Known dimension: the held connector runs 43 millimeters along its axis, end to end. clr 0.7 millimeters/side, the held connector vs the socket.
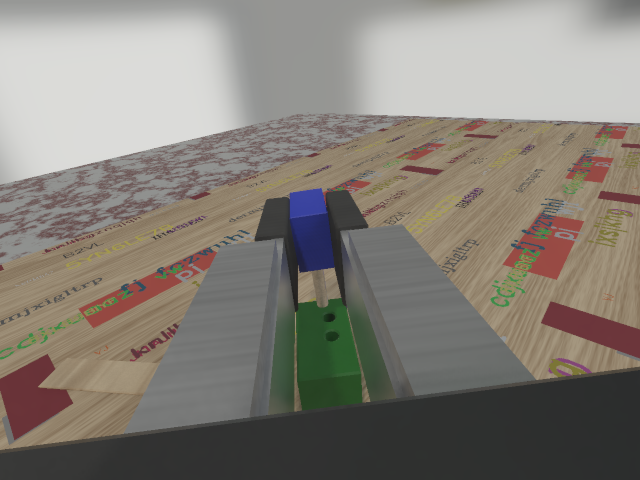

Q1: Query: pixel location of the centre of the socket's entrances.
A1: [330, 325]
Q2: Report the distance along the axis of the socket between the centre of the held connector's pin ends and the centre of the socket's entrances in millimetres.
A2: 16.2 mm
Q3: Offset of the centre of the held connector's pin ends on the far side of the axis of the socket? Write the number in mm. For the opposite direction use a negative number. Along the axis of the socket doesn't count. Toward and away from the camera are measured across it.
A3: 1.5
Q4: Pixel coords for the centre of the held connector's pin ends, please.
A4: [321, 295]
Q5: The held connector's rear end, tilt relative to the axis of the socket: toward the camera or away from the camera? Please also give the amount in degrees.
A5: 0°
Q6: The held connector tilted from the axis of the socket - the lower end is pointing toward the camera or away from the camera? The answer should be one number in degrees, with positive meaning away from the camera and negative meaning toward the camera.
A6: 0
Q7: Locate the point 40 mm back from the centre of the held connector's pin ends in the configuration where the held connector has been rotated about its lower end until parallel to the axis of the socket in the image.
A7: [312, 209]
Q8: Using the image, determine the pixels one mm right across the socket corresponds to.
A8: 2.2
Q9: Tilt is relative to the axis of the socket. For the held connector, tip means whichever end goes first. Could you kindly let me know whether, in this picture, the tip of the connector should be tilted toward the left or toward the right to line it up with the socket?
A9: The tip should be tilted toward the left.
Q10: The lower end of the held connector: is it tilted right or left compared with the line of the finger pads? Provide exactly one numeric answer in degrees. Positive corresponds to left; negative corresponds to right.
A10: -2
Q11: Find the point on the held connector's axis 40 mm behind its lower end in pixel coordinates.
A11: [308, 209]
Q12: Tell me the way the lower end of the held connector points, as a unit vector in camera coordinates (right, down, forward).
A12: [0.13, 0.87, 0.48]
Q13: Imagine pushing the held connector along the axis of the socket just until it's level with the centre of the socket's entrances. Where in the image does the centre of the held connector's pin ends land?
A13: [324, 323]
